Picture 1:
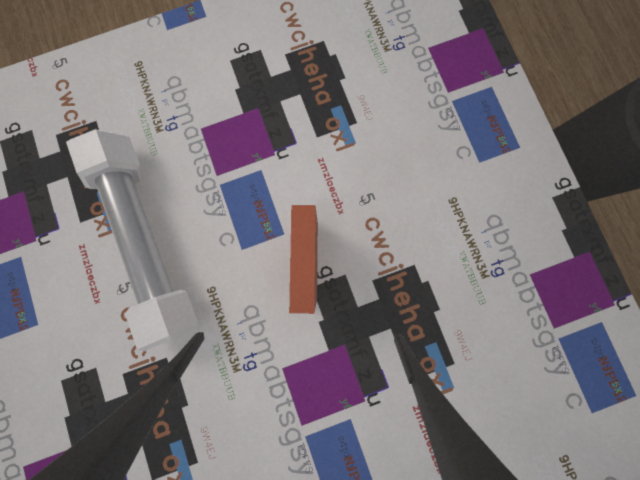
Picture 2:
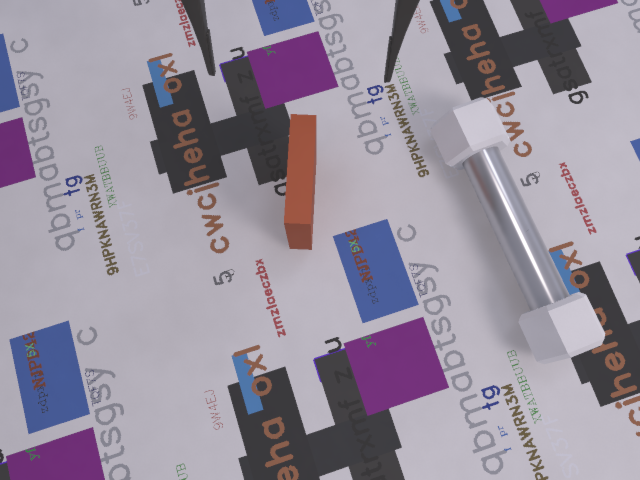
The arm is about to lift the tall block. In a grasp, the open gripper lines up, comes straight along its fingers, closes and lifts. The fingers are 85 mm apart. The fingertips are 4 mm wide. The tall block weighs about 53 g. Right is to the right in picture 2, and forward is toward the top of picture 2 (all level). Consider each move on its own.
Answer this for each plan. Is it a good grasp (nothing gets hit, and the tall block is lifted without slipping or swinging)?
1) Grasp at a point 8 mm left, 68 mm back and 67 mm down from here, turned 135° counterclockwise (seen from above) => No.
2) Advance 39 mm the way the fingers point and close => Yes.
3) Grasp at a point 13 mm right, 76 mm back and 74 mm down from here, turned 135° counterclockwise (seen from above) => No.
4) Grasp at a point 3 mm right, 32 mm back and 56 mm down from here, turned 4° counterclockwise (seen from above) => Yes.
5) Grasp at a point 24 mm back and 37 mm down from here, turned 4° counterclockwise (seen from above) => Yes.
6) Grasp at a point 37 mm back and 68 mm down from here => Yes.
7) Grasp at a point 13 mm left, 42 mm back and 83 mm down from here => Yes.
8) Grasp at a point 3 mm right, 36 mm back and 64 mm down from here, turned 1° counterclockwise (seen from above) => Yes.
